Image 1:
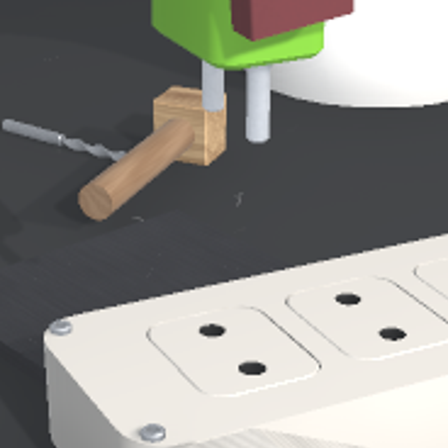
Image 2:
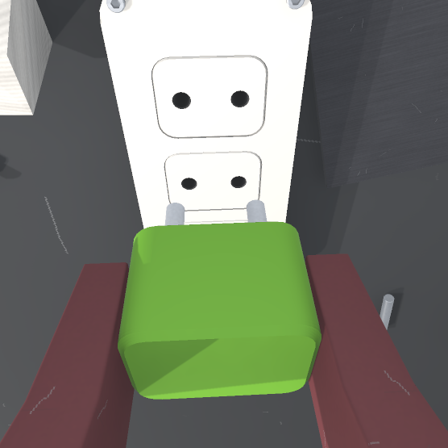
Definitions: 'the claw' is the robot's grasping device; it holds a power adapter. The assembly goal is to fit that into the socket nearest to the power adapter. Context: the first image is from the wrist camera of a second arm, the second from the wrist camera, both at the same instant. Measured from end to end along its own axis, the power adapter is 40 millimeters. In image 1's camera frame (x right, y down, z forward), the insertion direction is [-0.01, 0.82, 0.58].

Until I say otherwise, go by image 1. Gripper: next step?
It's lined up and straight, so slide it straight in.
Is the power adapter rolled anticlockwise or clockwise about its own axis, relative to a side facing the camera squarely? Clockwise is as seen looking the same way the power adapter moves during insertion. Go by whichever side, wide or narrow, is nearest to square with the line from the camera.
anticlockwise
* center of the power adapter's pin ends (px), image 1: [234, 123]
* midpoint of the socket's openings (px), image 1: [231, 349]
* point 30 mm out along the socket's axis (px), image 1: [233, 220]
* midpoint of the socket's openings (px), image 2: [210, 99]
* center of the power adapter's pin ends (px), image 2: [215, 206]
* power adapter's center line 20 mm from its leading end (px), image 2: [217, 273]
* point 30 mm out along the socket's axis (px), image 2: [212, 155]
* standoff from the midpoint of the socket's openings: 50.1 mm
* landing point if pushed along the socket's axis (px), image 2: [211, 100]
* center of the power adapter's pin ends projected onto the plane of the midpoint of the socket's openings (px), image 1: [231, 348]
